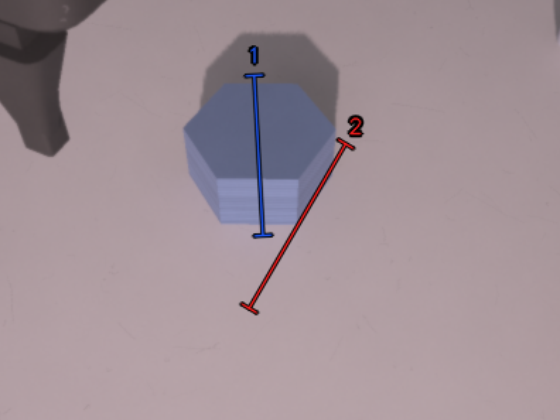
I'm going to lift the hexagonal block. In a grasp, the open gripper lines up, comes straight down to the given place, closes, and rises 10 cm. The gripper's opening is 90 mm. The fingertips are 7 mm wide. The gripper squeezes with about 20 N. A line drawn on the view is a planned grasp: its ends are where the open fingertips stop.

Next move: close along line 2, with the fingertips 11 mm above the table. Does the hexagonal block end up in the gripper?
No
